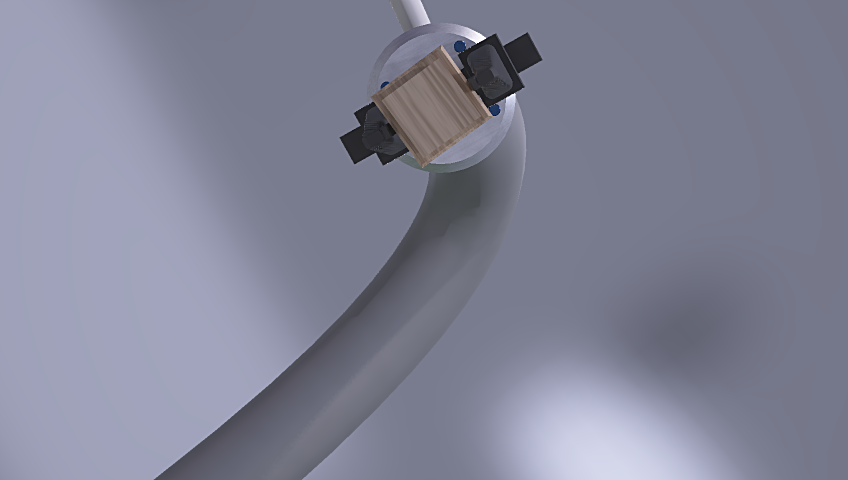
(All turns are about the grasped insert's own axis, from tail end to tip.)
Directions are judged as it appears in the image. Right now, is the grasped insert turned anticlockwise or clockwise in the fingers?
anticlockwise

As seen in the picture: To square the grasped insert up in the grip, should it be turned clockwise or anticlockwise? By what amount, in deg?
clockwise, 7°

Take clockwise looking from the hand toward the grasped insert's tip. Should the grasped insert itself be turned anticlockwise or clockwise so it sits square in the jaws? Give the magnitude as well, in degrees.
anticlockwise, 7°
